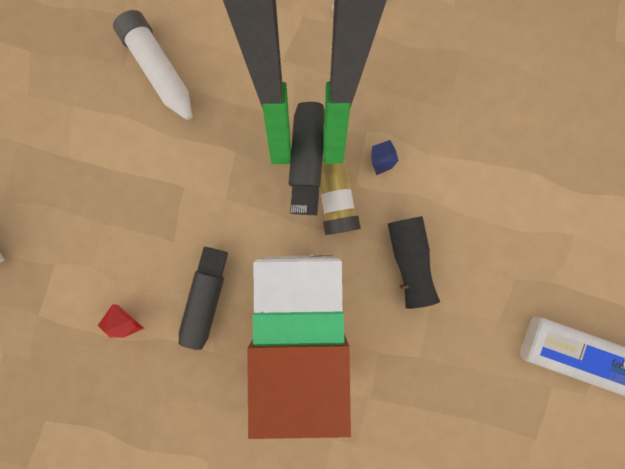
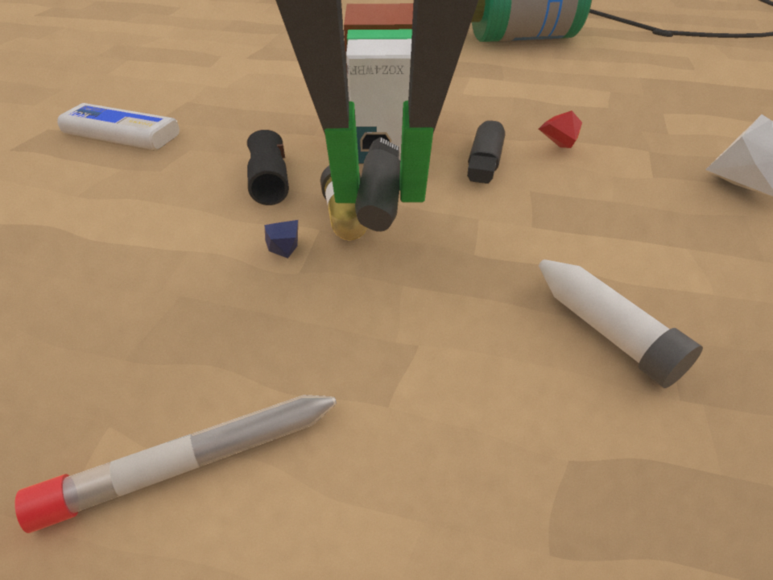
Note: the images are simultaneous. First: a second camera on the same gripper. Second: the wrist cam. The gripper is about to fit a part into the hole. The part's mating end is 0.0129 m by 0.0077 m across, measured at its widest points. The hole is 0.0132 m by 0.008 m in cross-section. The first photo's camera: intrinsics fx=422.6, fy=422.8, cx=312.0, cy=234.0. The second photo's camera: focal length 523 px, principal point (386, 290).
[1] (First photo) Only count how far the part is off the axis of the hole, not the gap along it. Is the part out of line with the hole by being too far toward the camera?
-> Yes
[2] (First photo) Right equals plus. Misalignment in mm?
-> -4.5 mm
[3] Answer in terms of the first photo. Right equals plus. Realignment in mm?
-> 4.5 mm
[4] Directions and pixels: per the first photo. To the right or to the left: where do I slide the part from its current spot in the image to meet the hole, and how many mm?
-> To the right, 4.5 mm
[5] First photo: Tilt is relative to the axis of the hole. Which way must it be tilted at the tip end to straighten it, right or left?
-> right
